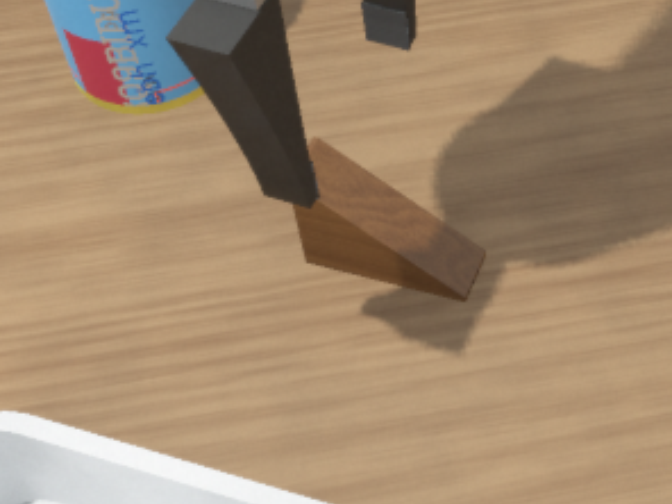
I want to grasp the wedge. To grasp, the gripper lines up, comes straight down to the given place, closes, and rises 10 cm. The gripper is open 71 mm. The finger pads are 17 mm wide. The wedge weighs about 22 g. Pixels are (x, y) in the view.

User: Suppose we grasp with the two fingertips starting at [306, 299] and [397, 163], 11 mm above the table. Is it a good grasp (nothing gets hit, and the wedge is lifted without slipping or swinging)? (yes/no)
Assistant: yes
